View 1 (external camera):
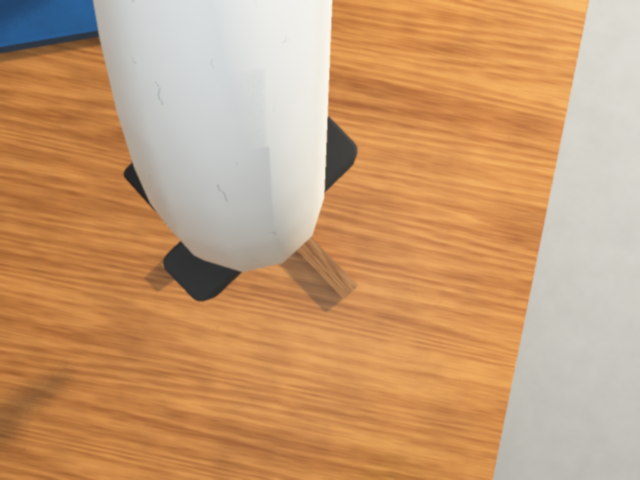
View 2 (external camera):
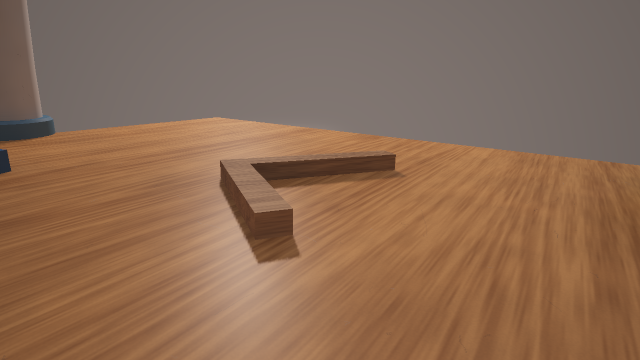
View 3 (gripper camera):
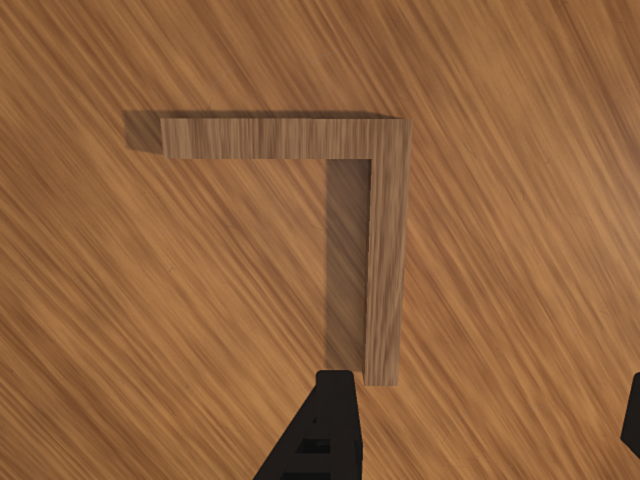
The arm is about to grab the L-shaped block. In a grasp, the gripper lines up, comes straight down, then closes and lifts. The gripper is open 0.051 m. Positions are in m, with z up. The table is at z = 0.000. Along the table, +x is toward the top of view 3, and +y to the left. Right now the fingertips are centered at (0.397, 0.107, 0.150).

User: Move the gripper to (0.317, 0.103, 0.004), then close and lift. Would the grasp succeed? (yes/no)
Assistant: yes

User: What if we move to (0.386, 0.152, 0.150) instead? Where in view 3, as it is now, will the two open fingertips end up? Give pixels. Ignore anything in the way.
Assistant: (120, 451) and (383, 452)

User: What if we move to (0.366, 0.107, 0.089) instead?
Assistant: (338, 372) and (487, 372)

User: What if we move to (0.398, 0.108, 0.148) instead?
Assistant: (346, 389) and (612, 390)
